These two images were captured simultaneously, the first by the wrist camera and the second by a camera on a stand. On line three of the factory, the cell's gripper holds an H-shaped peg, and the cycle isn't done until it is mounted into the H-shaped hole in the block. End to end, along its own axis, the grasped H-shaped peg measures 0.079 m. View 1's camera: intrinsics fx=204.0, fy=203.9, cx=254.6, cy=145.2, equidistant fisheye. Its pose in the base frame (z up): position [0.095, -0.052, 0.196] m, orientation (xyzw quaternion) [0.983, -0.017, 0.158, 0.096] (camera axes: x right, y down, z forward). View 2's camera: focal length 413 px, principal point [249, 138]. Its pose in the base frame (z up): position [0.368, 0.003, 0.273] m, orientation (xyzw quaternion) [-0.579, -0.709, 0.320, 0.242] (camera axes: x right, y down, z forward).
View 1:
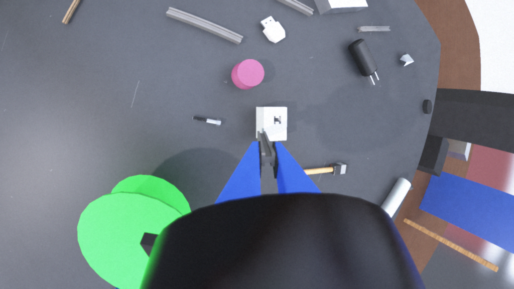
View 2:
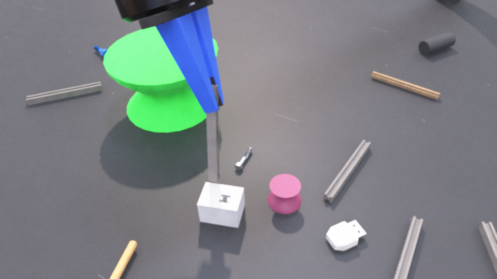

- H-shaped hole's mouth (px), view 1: [277, 119]
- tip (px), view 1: [261, 134]
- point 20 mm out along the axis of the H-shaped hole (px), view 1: [287, 121]
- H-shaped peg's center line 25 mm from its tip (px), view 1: [262, 140]
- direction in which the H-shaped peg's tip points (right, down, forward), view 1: [-0.02, -0.22, 0.98]
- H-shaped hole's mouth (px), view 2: [224, 198]
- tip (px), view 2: [214, 179]
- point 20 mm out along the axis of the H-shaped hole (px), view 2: [223, 181]
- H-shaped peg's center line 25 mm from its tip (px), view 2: [213, 151]
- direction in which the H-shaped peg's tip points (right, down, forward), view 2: [-0.01, 0.90, 0.43]
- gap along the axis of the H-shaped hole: 1.4 mm
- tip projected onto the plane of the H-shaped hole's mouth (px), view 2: [214, 180]
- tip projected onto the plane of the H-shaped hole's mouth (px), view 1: [260, 134]

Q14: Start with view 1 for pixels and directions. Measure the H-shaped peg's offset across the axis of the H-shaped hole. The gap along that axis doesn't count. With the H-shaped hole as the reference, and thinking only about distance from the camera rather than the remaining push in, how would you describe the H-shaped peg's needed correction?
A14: Further from the camera

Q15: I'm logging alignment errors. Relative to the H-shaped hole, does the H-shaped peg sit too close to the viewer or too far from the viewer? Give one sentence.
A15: It sits too close to the viewer.

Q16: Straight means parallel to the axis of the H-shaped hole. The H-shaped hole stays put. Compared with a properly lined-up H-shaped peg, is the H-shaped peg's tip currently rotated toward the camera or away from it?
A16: The tip is rotated 16° away from the camera.

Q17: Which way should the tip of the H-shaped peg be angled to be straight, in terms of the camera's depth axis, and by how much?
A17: Toward the camera, 16°

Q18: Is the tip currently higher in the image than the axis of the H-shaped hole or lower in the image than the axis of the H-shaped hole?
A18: lower

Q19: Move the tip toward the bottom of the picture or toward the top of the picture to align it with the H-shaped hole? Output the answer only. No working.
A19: up

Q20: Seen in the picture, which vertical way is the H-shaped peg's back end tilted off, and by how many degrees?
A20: Down, 6°

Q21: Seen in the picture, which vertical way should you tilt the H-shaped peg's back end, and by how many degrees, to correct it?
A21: Up, 6°

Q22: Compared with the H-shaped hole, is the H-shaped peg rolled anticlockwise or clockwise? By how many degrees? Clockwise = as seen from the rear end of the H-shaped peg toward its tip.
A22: Can't tell exactly from this view: probably between 27° clockwise and 2° anticlockwise. A closer look or another angle would help.

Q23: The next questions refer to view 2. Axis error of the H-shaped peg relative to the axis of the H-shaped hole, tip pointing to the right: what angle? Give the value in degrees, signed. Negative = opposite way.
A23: -5
